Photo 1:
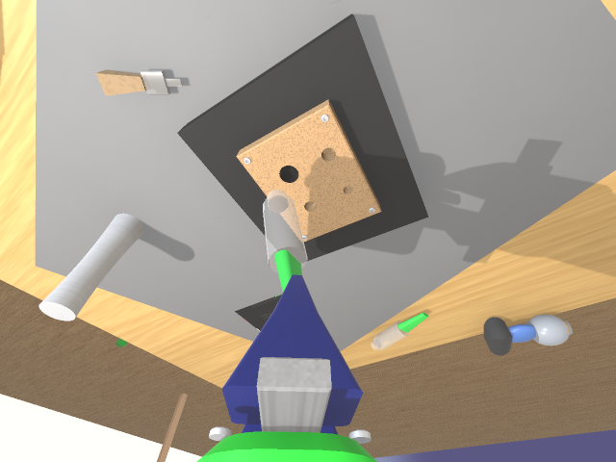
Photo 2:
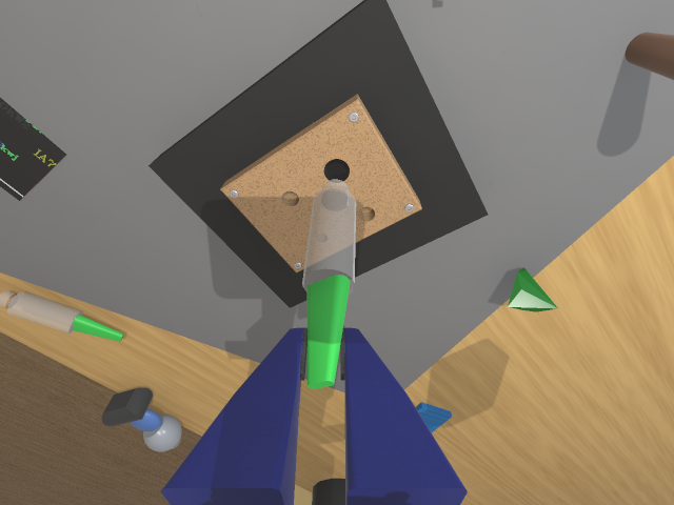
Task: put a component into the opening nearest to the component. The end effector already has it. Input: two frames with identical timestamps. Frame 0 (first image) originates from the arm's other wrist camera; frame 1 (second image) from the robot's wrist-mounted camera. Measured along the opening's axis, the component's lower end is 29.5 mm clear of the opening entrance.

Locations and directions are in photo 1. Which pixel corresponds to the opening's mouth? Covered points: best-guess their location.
(289, 174)

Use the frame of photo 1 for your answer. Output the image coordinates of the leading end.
(276, 197)

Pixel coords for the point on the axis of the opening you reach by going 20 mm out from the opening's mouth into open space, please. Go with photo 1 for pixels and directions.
(286, 190)

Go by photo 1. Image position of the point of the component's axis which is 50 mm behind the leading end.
(287, 257)

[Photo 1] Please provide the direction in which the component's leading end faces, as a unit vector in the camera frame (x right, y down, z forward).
[-0.18, -0.66, 0.73]

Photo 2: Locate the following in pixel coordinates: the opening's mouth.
(336, 171)

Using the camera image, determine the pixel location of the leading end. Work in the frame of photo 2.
(335, 189)

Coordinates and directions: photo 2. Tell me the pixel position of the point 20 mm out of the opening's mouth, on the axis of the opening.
(335, 188)

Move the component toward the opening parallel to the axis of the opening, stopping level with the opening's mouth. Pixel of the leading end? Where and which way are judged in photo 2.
(337, 162)

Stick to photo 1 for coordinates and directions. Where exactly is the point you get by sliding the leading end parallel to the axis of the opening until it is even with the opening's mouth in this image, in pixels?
(282, 173)

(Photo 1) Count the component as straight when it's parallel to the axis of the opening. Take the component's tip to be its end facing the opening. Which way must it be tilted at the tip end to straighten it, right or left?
right

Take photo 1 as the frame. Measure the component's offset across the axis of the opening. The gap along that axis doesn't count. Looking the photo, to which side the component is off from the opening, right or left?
Left

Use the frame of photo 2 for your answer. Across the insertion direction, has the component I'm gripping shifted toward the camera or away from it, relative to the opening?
It has shifted toward the camera.

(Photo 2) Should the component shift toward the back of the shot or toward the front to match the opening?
Toward the back
